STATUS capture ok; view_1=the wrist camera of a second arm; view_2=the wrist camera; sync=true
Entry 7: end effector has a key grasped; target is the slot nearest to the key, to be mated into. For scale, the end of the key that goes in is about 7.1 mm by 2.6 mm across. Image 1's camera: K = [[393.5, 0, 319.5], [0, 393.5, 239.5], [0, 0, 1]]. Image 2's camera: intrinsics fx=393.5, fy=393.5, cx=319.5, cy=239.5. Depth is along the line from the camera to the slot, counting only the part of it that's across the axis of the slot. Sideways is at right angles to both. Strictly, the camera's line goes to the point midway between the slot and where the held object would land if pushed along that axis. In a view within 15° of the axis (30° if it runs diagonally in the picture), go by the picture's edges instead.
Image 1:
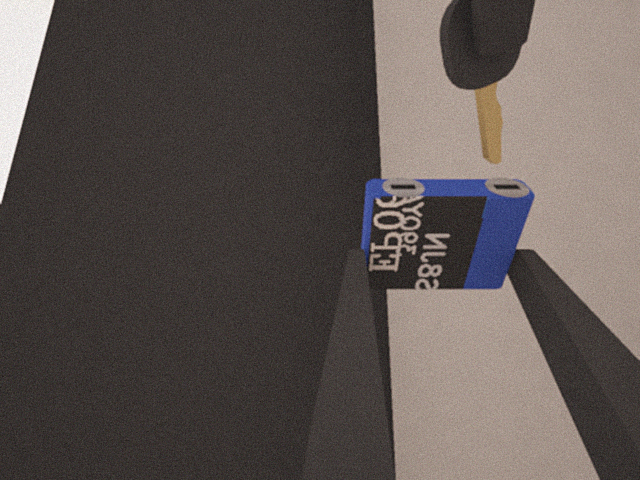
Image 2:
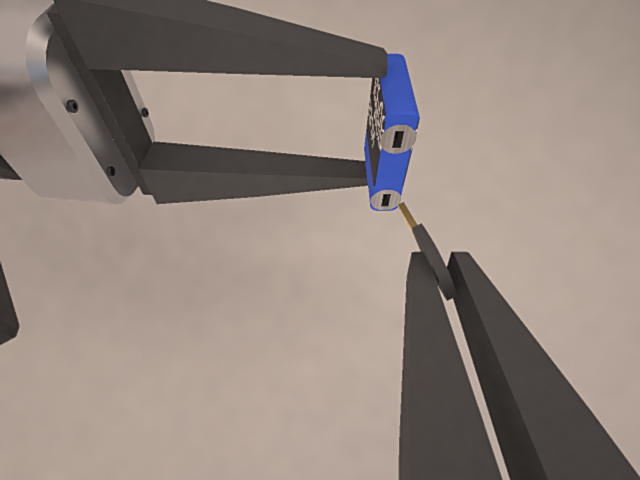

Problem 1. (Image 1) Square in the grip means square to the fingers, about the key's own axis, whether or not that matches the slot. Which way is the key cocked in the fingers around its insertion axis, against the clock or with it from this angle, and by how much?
Against the clock, 26°

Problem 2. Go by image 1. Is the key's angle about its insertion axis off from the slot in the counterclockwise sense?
Yes.

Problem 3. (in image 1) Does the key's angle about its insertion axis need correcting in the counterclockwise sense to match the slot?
No.

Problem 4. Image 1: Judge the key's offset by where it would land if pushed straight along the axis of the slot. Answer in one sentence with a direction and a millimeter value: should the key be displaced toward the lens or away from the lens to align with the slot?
It should be displaced 3.3 mm toward the lens.

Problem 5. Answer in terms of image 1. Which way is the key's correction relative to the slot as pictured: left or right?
Right

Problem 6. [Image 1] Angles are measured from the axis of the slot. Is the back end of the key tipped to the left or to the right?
left

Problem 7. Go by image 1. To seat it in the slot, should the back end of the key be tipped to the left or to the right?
right

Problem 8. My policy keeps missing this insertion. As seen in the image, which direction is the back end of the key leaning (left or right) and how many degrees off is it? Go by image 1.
Left, 19 degrees
